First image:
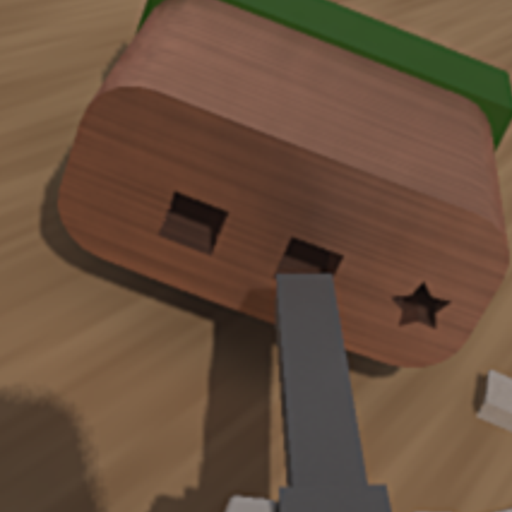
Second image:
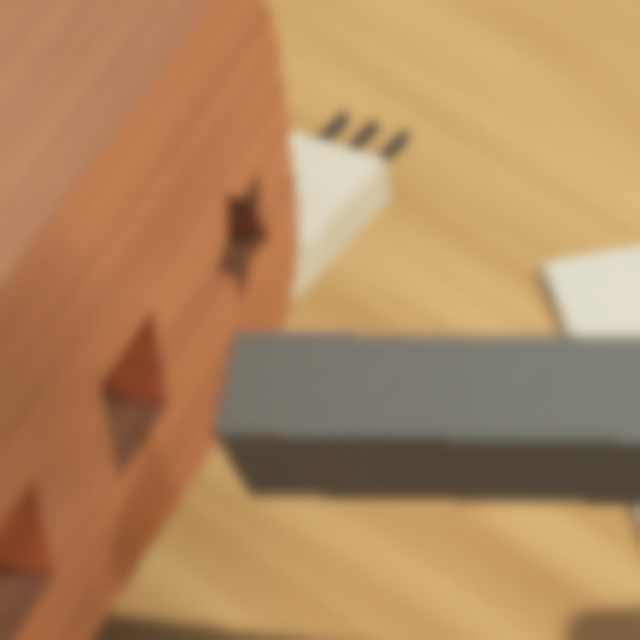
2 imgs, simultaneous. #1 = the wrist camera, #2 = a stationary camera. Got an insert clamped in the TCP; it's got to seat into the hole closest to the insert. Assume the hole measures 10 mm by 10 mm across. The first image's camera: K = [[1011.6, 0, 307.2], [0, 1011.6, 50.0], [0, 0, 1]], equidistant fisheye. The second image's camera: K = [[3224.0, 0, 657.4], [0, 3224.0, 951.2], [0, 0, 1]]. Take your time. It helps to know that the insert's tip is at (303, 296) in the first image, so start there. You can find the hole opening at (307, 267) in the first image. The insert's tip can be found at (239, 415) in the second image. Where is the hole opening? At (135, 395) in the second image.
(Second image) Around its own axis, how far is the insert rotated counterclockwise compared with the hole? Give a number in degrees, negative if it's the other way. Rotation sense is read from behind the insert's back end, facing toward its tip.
19
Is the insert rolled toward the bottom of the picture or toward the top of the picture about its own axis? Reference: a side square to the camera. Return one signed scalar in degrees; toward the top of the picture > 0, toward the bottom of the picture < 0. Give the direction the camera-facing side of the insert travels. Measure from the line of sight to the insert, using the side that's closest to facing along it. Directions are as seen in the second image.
32
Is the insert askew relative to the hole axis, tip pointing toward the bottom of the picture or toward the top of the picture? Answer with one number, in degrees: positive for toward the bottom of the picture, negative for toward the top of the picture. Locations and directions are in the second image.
10
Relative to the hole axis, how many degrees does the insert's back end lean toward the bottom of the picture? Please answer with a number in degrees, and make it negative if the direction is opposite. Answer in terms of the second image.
-10
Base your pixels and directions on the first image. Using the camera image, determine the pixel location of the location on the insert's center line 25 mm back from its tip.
(313, 383)
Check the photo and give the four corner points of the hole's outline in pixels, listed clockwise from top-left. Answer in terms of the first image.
(291, 236), (344, 255), (323, 297), (272, 278)
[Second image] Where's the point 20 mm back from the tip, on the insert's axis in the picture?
(481, 419)
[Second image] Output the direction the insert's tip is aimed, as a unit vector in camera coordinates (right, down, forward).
[-0.97, -0.05, 0.23]
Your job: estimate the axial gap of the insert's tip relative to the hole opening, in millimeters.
9.0
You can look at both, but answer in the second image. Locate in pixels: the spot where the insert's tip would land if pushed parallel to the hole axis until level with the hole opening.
(134, 393)
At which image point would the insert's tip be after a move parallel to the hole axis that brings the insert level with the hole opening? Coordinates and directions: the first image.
(308, 266)
